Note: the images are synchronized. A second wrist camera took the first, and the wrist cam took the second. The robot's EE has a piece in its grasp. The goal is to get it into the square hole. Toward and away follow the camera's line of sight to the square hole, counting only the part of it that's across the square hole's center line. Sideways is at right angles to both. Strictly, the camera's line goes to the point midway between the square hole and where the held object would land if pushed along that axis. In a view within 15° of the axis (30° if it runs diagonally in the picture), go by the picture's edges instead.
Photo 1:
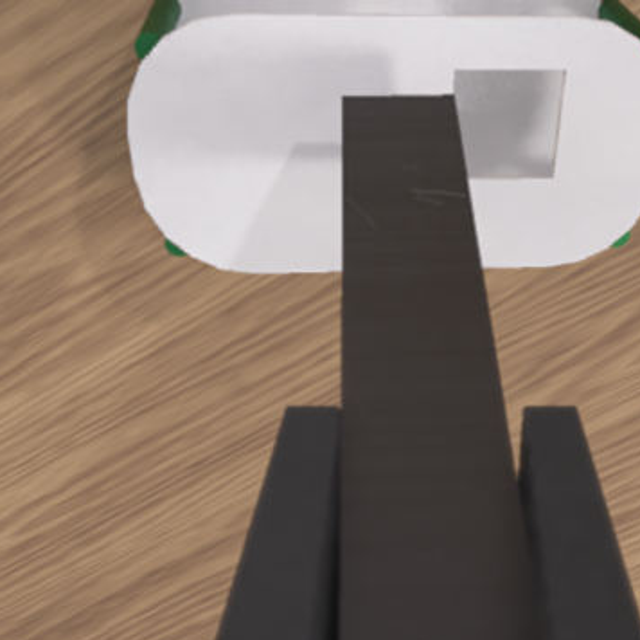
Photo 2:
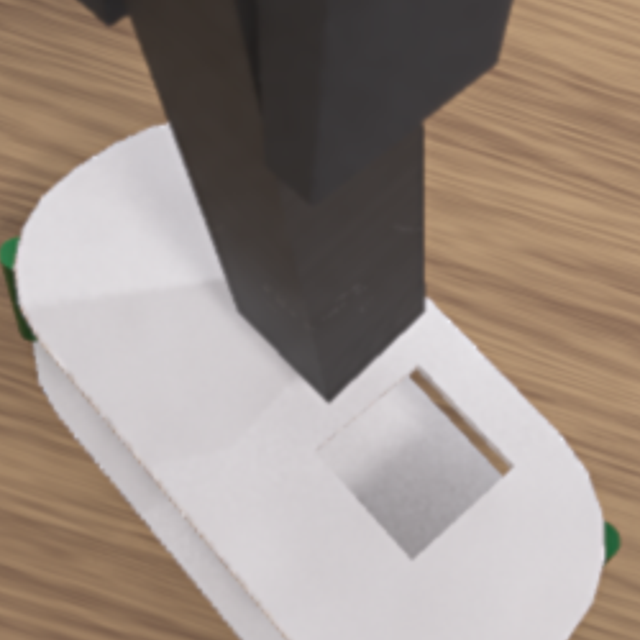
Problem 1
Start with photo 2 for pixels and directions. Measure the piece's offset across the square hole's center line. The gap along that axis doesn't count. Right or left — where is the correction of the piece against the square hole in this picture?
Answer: Right
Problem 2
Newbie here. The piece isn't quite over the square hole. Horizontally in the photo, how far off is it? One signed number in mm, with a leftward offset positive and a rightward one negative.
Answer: +16 mm
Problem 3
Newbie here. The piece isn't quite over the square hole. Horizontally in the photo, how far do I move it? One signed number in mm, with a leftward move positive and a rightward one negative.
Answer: -16 mm
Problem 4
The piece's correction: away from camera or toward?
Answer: Toward the camera.
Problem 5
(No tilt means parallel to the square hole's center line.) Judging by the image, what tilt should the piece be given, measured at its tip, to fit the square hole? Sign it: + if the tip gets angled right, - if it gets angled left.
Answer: -7°
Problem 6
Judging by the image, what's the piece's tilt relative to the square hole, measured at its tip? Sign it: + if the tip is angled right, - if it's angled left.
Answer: 7°
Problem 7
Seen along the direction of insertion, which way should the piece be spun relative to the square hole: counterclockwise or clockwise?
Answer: It should be spun clockwise.
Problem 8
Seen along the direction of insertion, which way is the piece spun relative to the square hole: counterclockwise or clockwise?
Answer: It's spun counterclockwise.
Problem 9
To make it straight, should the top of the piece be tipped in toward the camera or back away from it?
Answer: It should be tipped 7 degrees back away from the camera.
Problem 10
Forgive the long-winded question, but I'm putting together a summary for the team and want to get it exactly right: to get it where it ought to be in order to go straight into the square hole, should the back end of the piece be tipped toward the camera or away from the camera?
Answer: Away
